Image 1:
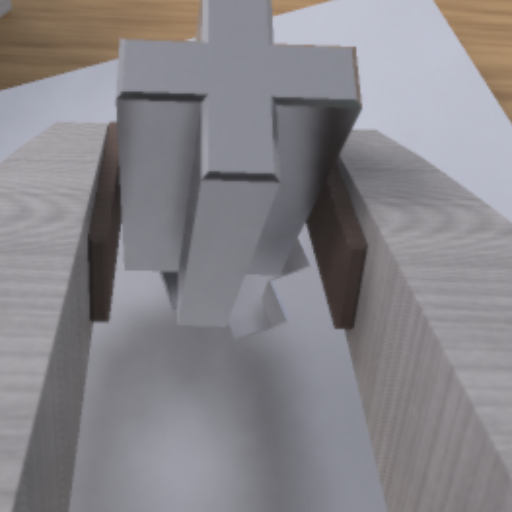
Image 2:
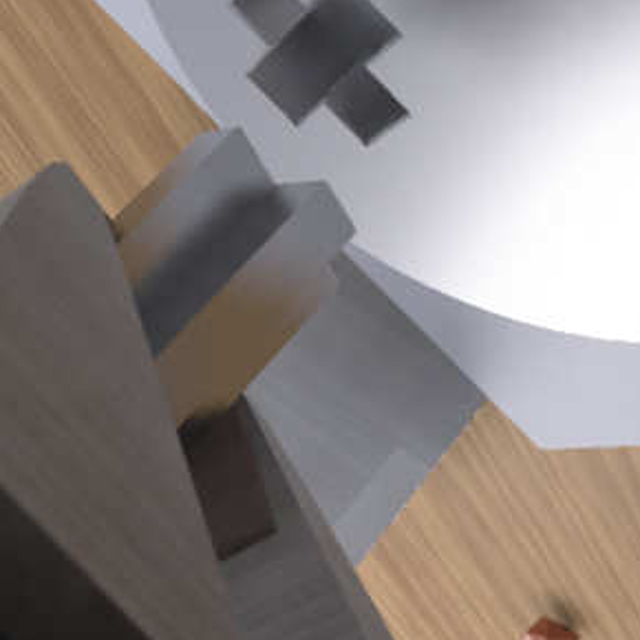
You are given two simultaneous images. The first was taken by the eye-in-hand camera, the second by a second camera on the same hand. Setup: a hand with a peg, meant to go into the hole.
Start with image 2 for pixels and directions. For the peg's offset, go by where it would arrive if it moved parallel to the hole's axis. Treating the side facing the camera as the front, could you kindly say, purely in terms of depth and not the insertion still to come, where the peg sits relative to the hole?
In front of it
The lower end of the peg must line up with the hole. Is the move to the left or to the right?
left
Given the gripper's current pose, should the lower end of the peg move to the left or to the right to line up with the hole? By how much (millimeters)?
10.2 mm left
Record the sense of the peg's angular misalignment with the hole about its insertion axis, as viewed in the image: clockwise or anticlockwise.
clockwise
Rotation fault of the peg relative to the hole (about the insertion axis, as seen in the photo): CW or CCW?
CW
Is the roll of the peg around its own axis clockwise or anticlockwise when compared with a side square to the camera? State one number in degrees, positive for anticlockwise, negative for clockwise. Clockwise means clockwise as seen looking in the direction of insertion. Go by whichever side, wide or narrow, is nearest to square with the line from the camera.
-26
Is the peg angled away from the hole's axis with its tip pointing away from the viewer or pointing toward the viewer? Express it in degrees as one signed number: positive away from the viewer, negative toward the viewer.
1
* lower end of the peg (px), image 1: [201, 252]
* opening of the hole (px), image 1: [234, 262]
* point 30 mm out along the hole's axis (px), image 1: [251, 199]
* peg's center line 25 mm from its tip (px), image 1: [214, 190]
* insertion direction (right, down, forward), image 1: [0.00, 0.46, 0.89]
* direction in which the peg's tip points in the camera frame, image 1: [-0.02, 0.45, 0.89]
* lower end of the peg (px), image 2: [273, 206]
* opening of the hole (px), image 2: [315, 57]
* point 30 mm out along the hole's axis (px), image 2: [179, 194]
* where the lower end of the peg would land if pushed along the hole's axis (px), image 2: [378, 95]
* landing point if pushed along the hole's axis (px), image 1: [194, 294]
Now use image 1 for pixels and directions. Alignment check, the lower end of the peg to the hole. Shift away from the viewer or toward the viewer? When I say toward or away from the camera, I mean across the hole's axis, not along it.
away
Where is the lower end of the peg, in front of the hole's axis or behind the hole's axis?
in front
